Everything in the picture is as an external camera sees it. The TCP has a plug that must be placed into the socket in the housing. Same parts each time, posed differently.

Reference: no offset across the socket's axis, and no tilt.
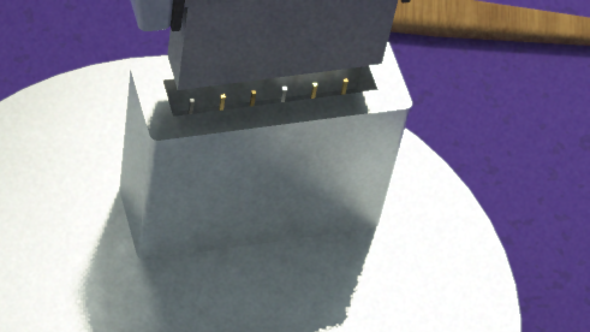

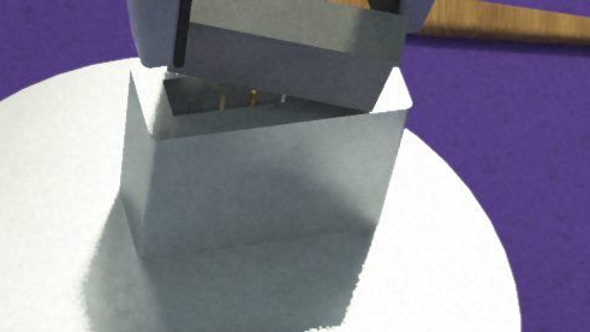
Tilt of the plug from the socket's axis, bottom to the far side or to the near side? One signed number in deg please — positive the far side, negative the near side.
19
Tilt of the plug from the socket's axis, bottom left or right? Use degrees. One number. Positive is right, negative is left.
-3
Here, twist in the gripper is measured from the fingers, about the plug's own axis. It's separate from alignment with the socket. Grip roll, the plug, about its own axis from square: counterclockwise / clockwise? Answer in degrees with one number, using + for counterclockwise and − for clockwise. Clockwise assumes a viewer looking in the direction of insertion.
-22
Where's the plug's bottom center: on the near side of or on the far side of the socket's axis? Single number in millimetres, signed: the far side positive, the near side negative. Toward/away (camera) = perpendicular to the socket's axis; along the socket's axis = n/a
0.1
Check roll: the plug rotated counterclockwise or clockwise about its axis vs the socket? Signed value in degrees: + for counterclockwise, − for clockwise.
-22
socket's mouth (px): (270, 84)

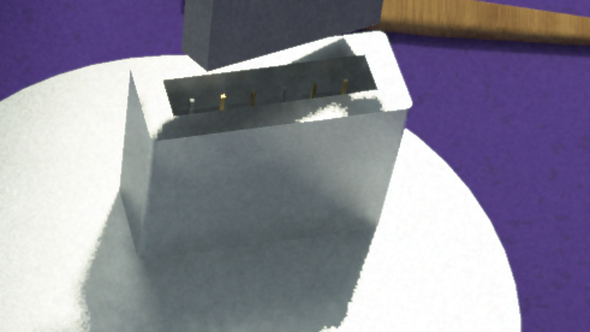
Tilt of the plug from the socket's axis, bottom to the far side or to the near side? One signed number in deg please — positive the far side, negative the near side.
-17
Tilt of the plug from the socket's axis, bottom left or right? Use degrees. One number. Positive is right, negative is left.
3
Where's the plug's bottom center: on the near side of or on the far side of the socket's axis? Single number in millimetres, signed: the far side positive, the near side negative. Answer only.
4.0
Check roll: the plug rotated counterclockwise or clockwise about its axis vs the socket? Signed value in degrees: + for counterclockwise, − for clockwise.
19
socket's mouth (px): (270, 84)

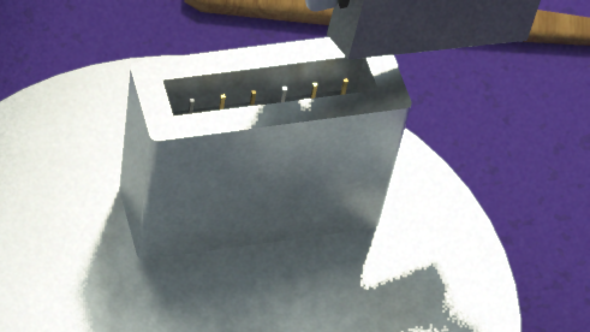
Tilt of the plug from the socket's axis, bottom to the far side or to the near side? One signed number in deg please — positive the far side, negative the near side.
-16
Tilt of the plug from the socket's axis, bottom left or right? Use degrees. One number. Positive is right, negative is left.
-2
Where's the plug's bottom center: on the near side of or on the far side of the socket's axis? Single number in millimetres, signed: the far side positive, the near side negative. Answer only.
13.5
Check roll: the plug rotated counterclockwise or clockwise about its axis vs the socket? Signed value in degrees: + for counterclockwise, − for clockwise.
9
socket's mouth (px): (270, 84)

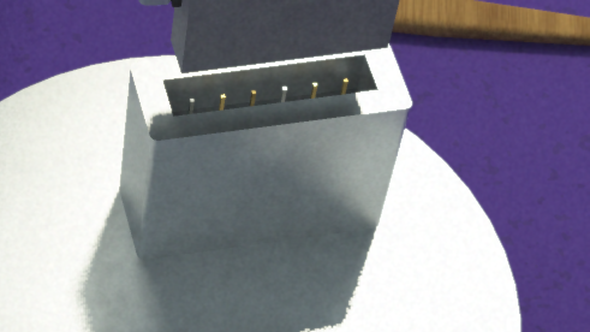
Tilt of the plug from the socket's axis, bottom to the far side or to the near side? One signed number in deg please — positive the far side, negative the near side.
-1
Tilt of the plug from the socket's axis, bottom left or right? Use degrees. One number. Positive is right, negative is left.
0
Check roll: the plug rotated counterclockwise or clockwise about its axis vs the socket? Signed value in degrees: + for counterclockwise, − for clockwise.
0
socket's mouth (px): (270, 84)

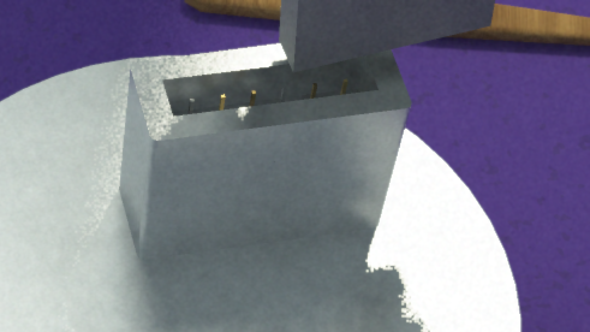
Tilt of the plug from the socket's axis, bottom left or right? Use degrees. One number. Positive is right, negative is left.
5
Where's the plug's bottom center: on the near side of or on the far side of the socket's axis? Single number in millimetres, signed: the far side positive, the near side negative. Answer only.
14.0
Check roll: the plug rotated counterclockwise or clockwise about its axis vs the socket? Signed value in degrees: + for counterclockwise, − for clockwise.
4
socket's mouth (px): (270, 84)

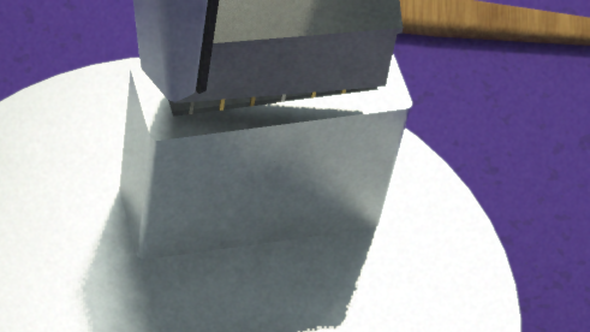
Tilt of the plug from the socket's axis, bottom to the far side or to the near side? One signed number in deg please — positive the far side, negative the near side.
17
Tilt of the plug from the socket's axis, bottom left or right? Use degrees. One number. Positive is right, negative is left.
2
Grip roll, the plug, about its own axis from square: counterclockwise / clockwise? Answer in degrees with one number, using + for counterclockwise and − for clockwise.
-28
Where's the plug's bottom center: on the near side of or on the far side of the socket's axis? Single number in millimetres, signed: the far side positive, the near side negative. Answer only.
-2.9
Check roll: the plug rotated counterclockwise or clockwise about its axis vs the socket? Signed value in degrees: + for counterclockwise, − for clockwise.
-8
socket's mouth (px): (270, 84)

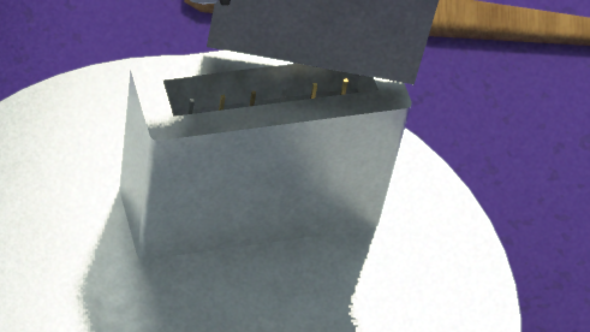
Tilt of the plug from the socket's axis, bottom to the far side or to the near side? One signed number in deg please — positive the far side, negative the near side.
-8
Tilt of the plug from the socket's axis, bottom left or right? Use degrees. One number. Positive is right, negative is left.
-2
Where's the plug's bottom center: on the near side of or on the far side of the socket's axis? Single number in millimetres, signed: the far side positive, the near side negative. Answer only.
5.0
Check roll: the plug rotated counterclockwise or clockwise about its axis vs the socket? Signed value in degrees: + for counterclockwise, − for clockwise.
-21
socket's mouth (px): (270, 84)
